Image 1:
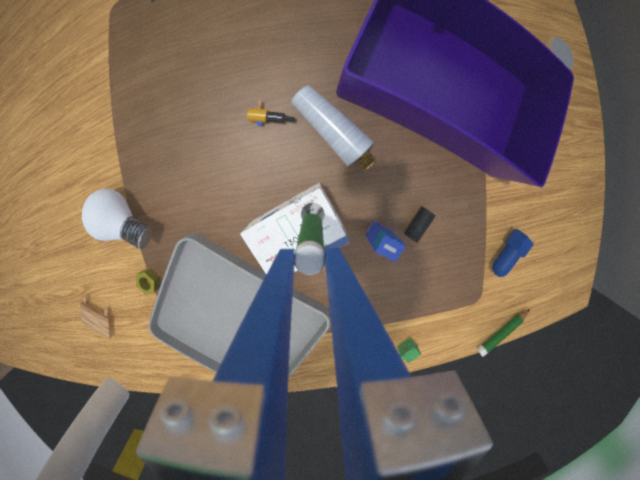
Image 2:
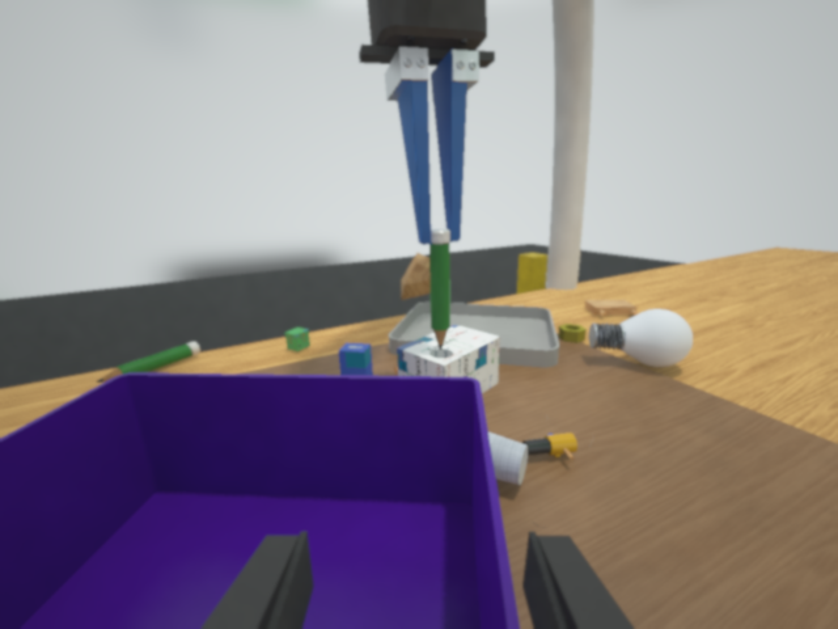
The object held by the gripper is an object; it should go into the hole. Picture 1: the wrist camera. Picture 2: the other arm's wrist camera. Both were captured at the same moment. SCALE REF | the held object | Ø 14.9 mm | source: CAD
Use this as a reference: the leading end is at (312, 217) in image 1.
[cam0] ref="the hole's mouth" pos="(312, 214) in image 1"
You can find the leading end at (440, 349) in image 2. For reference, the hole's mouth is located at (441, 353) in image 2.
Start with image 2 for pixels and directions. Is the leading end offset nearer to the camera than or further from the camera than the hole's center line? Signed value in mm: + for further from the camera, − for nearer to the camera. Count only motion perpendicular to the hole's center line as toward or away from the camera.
2
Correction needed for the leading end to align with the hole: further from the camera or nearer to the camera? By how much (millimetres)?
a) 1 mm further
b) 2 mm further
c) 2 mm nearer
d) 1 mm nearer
c
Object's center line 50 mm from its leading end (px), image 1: (311, 236)
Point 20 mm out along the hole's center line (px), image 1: (312, 220)
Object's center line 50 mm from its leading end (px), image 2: (440, 287)
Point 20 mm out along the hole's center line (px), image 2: (441, 329)
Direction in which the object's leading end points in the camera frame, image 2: [0.03, 0.95, 0.30]
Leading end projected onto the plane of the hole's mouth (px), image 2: (440, 352)
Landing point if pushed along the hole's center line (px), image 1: (312, 217)
